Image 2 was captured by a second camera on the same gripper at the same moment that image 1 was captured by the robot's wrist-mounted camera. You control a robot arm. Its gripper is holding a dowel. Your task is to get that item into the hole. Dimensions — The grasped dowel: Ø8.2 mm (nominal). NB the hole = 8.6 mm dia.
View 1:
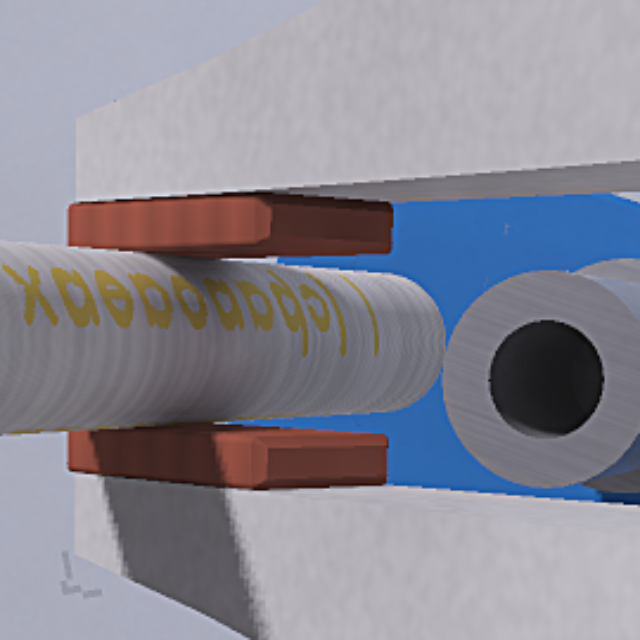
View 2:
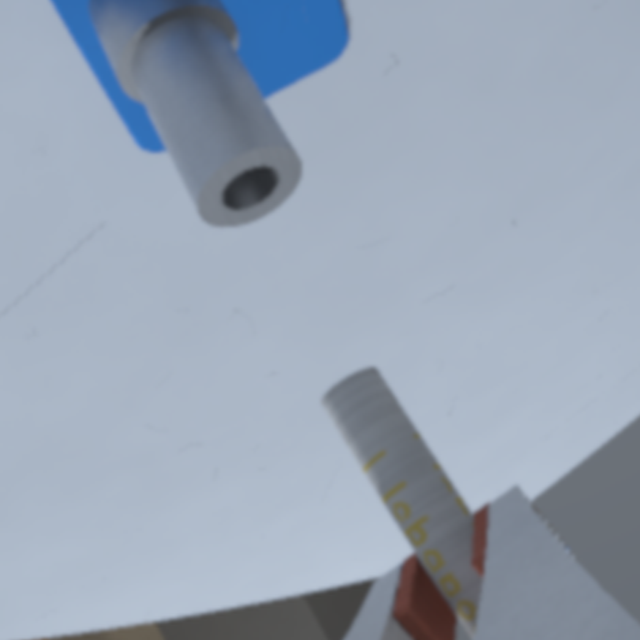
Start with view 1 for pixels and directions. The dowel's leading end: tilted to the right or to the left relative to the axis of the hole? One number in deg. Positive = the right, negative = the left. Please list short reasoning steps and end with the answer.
Leading end at [382, 343]
30 mm back along its center line: [127, 340]
If it were straight, that would be at [178, 338]
The difference has a component of 52.7 px to the left
At about 19.7 px/mm, that's 52.7 / 19.7 = 2.7 mm
Its rear end leans asin(2.7 / 30) = 5° that way, so its leading end points to the right
So: +5
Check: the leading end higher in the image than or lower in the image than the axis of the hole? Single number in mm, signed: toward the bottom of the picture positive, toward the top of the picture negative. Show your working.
Leading end at [382, 343], hole at [545, 379]
Gap along the axis ≈ 30.2 mm
Pushed straight in, it lands at [512, 345]
Its miss has a component of 33.7 px toward the top of the picture
Scale that way ≈ 13.91 px/mm
Offset = 33.7 / 13.91 = 2.4 mm
So: -2.4
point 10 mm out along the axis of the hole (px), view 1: [510, 381]
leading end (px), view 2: [349, 386]
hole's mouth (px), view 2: [250, 188]
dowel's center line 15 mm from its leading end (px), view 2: [415, 488]
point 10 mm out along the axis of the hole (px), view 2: [282, 244]
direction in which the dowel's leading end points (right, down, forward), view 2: [-0.54, -0.73, 0.42]
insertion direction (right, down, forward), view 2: [-0.51, -0.70, 0.50]
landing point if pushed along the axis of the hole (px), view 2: [246, 205]
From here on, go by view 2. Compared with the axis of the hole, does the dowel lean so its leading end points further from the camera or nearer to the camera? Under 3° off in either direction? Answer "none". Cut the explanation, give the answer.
nearer
